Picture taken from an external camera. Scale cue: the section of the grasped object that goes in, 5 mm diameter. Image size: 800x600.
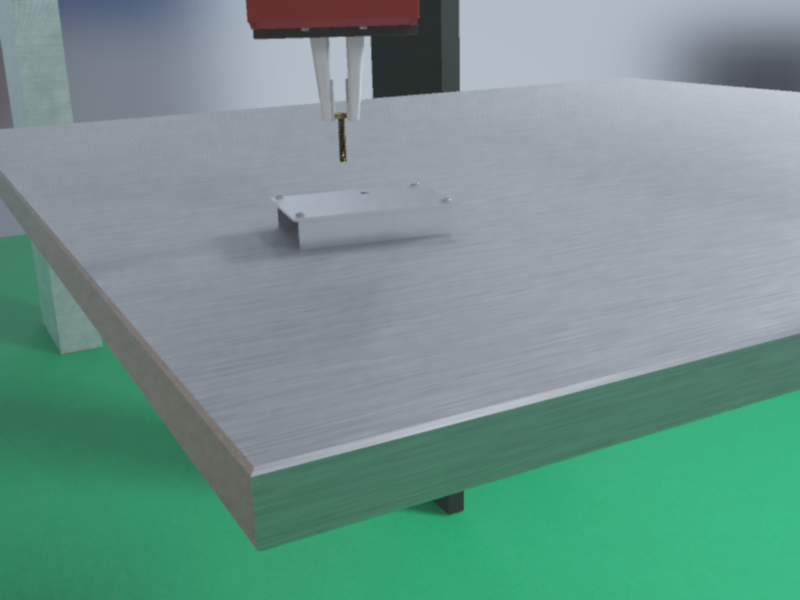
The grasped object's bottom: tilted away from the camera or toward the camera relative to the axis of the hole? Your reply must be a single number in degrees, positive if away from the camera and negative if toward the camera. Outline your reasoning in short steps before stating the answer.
If it were straight, the grasped object would be seen about 81° from end-on
It's seen about 81° from end-on
Its top leans 81 - 81 = 0°
Final answer: 0
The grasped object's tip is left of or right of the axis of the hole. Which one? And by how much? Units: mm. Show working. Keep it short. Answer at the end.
Bottom at [343, 161], hole at [364, 192]
Gap along the axis ≈ 20.8 mm
Pushed straight in, it lands at [344, 194]
Its miss has a component of 19.5 px left
Scale that way ≈ 1.57 px/mm
Offset = 19.5 / 1.57 = 12.4 mm
Final answer: Left, 12.4 mm
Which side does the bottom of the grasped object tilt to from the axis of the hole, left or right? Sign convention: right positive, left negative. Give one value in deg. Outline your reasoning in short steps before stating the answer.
Bottom at [343, 161]
30 mm back along its center line: [340, 113]
If it were straight, that would be at [340, 113]
The difference has a component of 0.0 px right
At about 1.62 px/mm, that's 0.0 / 1.62 = 0.0 mm
Its top leans asin(0.0 / 30) = 0° that way
Final answer: 0
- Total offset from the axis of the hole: 12.6 mm
